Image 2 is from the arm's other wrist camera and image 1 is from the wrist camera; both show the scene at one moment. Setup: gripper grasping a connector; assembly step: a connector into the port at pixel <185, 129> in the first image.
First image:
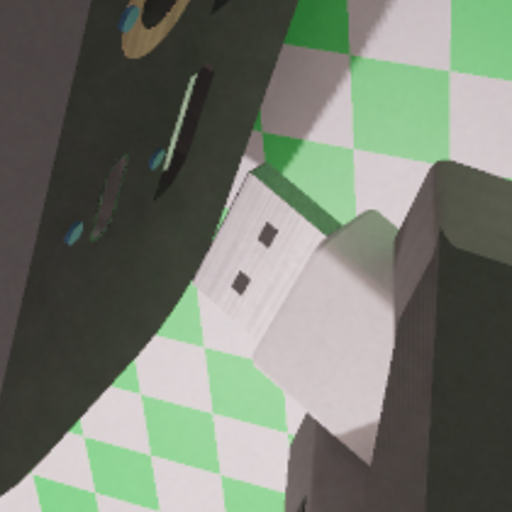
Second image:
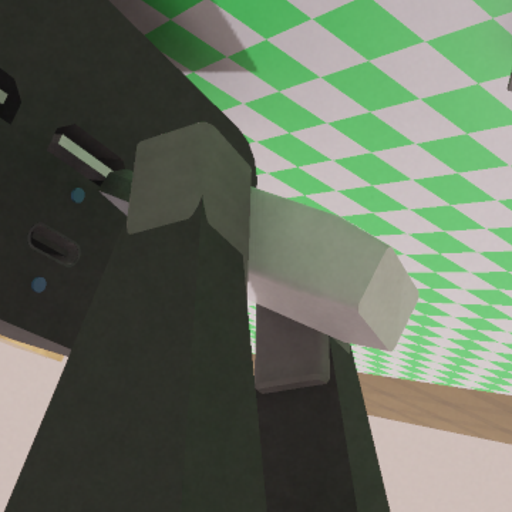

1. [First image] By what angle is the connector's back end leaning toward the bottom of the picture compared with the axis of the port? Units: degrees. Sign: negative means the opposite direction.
10
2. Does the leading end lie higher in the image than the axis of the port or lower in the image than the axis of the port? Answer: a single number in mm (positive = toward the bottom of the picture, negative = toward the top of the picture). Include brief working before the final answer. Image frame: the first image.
Leading end at (232, 219), port at (185, 129)
Gap along the axis ≈ 8.1 mm
Pushed straight in, it lands at (154, 173)
Its miss has a component of 53.9 px toward the bottom of the picture
Scale that way ≈ 11.22 px/mm
Offset = 53.9 / 11.22 = 4.8 mm
=> 4.8
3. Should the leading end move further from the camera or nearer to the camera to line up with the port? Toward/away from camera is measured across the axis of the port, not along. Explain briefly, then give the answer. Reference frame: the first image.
The first image: leading end at (232, 219), port at (185, 129)
The second image: leading end at (135, 201), port at (92, 159)
Let g be the gap along the axis, d the offset away from the first image's camera, and s the offset downward in the first image
s ≈ 4.8 mm
In the first image it looks 7.4 mm out along the axis: 0.96 g + 0.26 d - 0.01 s = 7.4
In the second image it looks 5.9 mm out along the axis: 0.67 g + 0.67 d + 0.31 s = 5.9
Solving: g = 8.2 mm, d = -1.6 mm
=> Further
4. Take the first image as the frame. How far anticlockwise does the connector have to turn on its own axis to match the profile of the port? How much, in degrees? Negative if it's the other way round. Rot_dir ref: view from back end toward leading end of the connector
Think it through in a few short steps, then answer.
Across its leading end, its midline runs from (204, 272) to (262, 161)
Matched to the port, that would run from (208, 270) to (259, 164)
So it's rolled about 4° clockwise
=> 4
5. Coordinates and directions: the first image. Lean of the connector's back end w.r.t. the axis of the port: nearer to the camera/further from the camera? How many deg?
4° nearer
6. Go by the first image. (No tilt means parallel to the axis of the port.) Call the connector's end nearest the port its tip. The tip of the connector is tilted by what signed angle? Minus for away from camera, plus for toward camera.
-4°
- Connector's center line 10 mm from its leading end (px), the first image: (317, 291)
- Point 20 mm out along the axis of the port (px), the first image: (377, 241)
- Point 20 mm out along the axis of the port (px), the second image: (206, 169)
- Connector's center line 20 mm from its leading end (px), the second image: (255, 248)
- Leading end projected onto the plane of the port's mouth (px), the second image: (93, 196)
